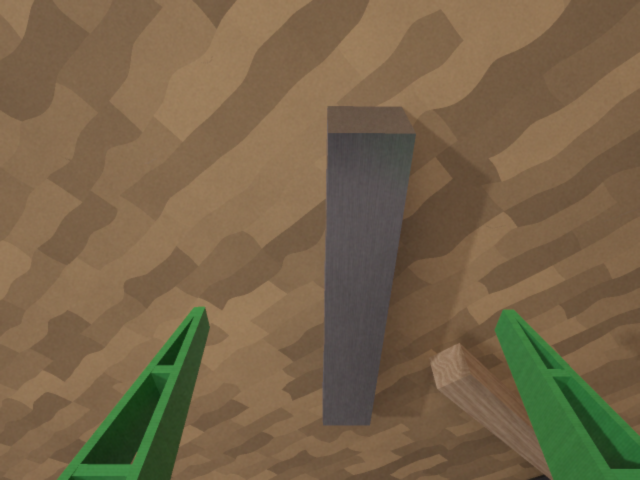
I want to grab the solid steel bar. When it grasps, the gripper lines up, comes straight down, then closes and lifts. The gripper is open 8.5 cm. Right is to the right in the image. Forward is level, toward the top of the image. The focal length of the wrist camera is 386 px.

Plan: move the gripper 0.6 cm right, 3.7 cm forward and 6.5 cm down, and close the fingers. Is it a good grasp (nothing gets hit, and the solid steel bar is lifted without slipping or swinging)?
No.

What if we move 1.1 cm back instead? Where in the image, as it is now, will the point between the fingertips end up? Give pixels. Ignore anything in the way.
(351, 343)

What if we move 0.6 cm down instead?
(351, 304)
